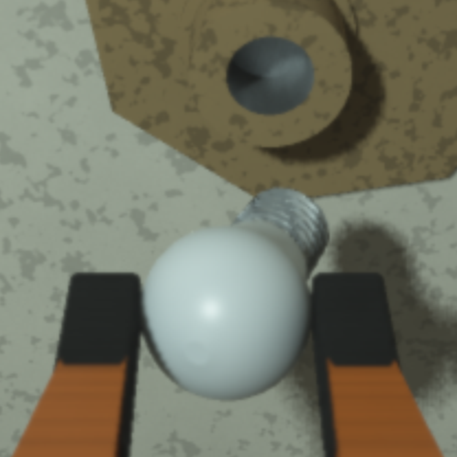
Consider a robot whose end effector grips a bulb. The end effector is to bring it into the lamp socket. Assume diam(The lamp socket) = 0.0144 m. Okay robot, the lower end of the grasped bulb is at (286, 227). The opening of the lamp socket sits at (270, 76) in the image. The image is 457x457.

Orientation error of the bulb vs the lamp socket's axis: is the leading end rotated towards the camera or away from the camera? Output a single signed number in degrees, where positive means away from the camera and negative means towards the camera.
11
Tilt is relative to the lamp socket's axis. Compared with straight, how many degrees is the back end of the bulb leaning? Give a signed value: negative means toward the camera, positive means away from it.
-11°
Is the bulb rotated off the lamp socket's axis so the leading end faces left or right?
right
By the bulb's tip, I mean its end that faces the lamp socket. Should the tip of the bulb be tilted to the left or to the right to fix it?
The tip should be tilted to the left.
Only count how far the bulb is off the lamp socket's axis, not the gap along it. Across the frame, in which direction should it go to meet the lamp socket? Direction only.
left
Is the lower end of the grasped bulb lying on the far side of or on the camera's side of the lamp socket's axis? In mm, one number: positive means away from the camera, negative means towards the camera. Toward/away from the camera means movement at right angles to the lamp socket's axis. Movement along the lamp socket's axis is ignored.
15.3
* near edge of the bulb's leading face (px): (286, 186)
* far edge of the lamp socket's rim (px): (273, 115)
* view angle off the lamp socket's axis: 27°
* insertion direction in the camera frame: [0.03, -0.46, 0.89]
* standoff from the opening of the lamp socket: 21.2 mm
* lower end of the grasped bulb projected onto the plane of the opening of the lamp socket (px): (281, 156)
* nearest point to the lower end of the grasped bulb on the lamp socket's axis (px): (274, 141)
